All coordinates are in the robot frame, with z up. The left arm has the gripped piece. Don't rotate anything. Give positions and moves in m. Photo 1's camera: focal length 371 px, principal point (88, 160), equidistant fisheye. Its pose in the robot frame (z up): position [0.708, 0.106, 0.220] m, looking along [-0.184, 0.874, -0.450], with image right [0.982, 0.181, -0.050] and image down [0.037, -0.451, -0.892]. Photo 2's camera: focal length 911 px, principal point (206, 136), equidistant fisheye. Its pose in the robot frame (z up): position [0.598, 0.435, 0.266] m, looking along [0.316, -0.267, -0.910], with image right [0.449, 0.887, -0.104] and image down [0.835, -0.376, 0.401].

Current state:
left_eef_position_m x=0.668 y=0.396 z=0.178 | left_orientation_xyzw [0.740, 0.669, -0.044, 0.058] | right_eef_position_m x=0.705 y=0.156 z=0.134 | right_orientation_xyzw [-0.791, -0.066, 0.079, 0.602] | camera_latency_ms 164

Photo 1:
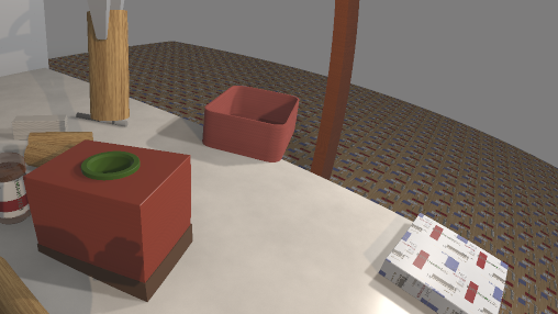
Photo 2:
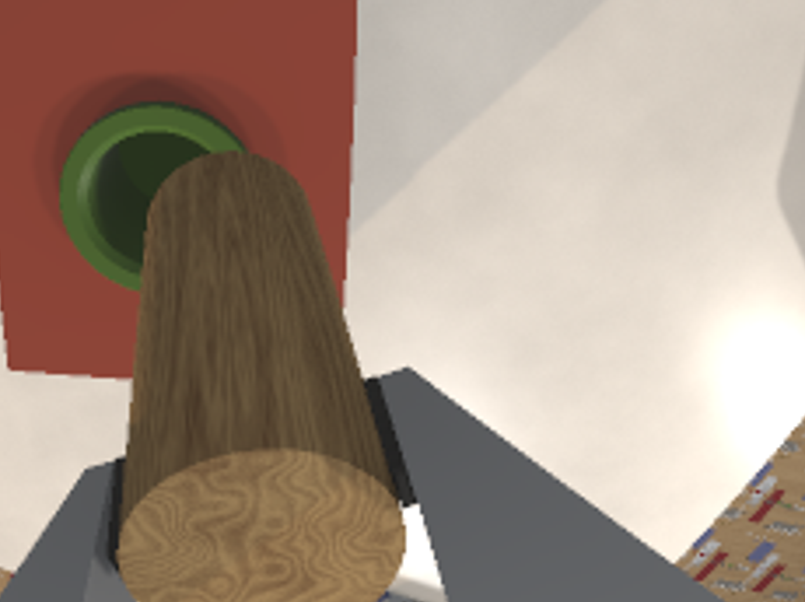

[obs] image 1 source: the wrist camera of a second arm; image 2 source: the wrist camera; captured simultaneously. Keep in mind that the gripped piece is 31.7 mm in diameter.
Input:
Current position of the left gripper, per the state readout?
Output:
x=0.668 y=0.396 z=0.178
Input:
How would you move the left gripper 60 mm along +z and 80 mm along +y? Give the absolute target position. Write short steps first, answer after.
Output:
Now at x=0.668 y=0.396 z=0.178
Move by x=0.000 y=0.080 z=0.060
x: 0.668 + 0.000 = 0.668
y: 0.396 + 0.080 = 0.476
z: 0.178 + 0.060 = 0.238
Final answer: x=0.668 y=0.476 z=0.238
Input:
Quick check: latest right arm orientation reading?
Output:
[-0.791, -0.066, 0.079, 0.602]
